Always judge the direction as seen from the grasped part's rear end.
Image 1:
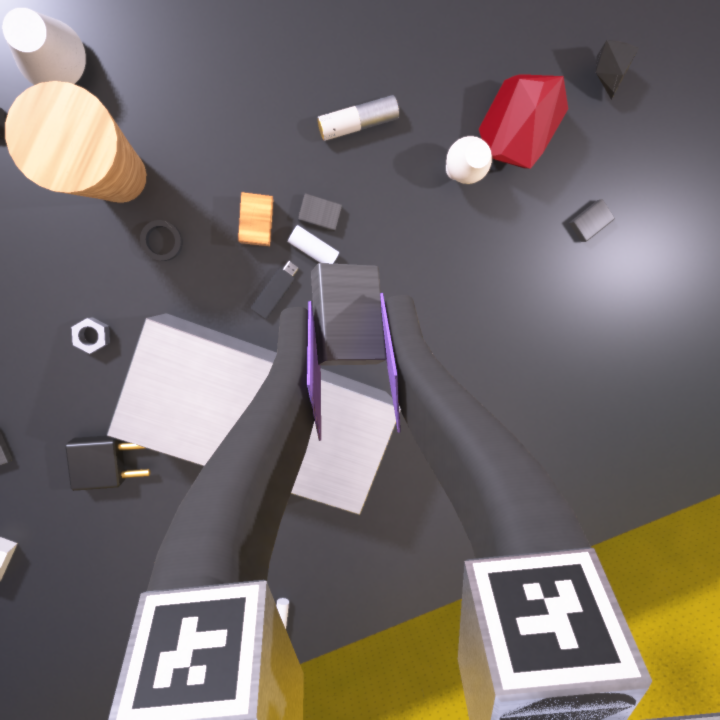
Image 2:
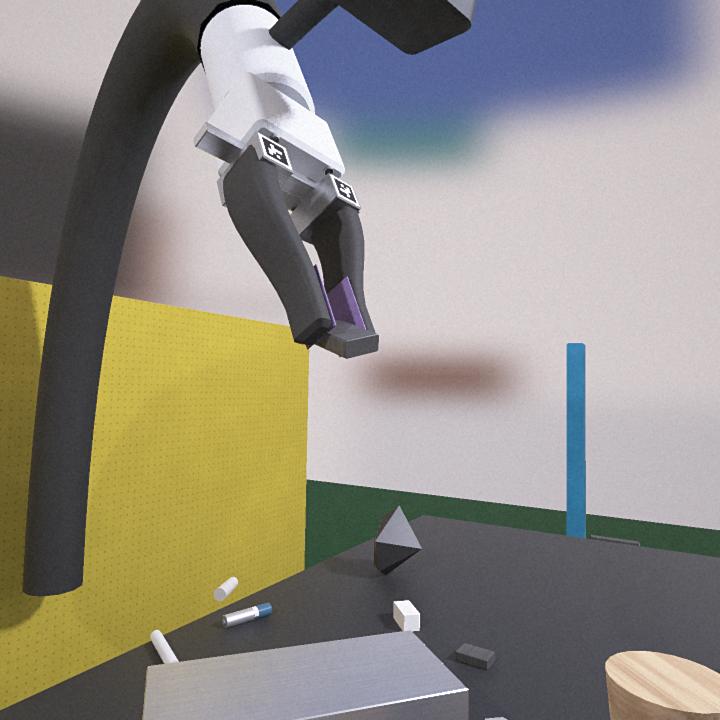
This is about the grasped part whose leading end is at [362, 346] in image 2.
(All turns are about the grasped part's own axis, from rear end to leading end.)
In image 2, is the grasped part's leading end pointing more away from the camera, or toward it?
Toward
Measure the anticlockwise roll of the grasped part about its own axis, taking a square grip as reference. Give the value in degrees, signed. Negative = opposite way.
-23
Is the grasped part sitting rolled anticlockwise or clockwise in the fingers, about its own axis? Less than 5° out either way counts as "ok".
Clockwise
